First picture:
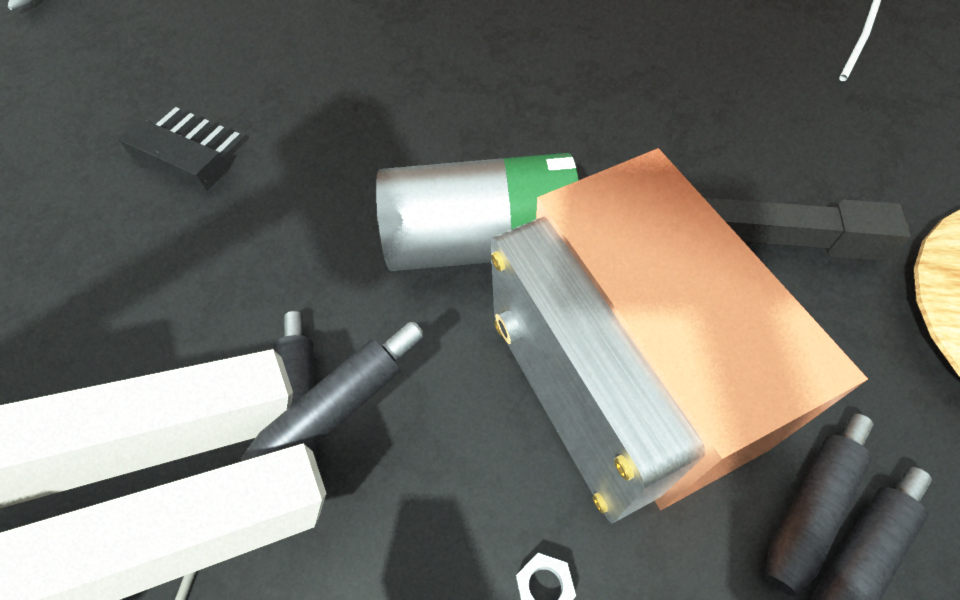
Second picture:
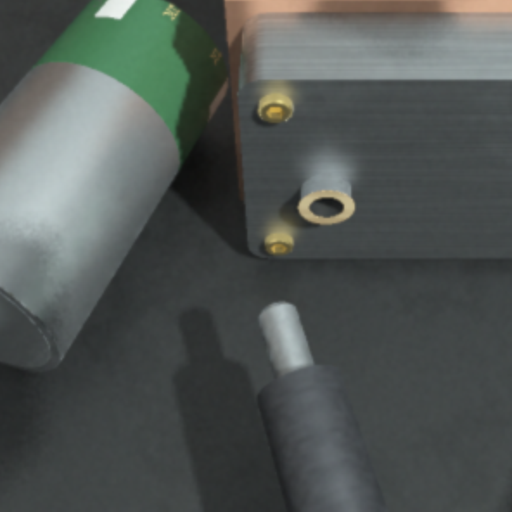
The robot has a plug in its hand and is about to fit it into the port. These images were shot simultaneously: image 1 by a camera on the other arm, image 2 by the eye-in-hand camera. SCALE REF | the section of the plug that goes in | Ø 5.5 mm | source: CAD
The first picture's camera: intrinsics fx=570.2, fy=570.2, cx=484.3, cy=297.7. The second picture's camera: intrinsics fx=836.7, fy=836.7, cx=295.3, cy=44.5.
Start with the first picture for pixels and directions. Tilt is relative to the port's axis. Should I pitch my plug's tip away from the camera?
No.
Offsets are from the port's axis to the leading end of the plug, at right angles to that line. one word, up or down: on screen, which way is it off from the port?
up
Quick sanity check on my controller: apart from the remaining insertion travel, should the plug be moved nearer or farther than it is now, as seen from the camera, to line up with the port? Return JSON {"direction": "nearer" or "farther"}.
{"direction": "farther"}
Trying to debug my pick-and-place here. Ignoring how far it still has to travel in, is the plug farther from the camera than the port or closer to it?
Closer
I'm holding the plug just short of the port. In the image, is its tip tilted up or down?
Up
